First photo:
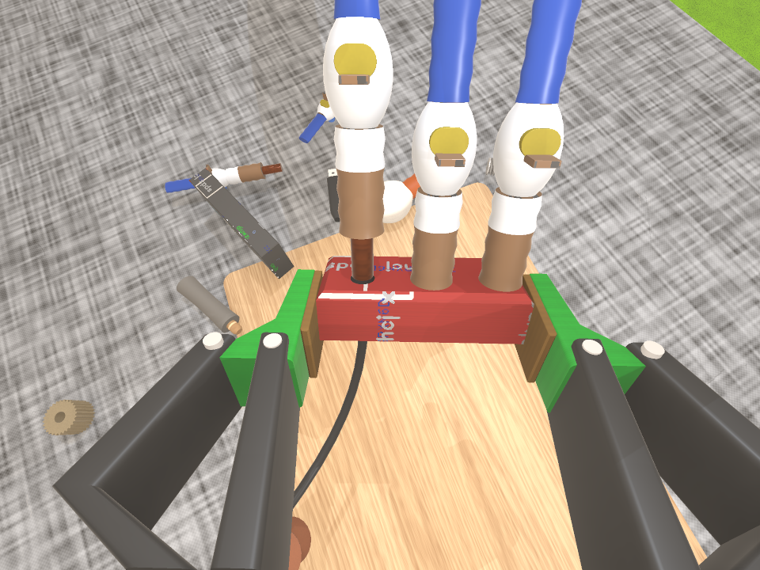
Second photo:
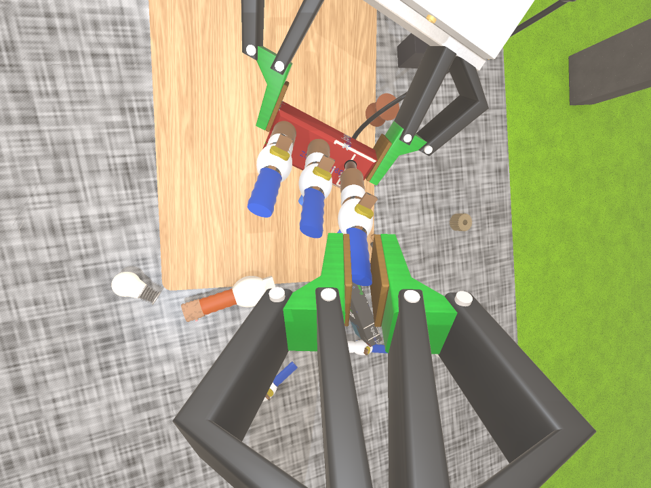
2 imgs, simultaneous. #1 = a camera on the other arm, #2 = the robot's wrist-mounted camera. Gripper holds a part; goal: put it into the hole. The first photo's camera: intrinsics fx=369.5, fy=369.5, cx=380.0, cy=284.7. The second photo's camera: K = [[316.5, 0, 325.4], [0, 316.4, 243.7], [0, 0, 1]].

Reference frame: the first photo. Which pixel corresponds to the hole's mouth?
(362, 278)
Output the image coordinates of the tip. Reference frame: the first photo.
(362, 275)
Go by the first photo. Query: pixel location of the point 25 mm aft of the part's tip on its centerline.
(360, 197)
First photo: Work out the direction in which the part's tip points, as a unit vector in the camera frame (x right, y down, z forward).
[-0.01, 0.86, 0.51]
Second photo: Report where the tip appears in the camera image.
(350, 166)
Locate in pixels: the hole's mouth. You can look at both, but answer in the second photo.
(350, 165)
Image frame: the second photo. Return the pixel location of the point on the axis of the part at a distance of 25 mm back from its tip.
(352, 187)
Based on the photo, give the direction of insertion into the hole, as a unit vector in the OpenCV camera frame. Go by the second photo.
[0.02, -0.64, 0.76]
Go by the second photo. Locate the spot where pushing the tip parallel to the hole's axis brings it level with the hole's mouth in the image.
(350, 165)
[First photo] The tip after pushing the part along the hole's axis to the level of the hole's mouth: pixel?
(362, 278)
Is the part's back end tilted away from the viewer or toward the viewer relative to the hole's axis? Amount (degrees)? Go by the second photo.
0°
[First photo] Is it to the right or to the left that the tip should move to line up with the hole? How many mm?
0.0 mm
